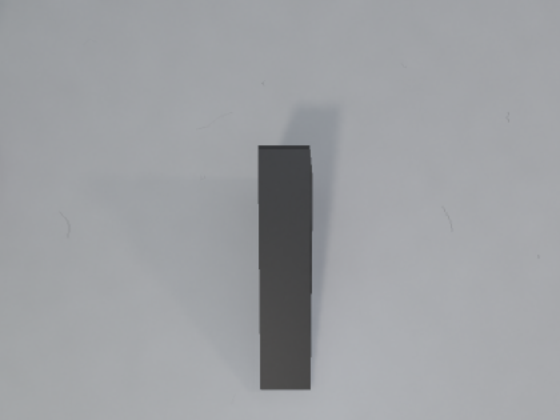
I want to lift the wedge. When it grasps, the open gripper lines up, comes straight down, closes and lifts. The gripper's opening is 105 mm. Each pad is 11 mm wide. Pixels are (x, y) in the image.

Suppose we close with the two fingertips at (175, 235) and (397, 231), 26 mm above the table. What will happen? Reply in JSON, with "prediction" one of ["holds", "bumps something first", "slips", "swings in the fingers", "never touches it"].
{"prediction": "holds"}
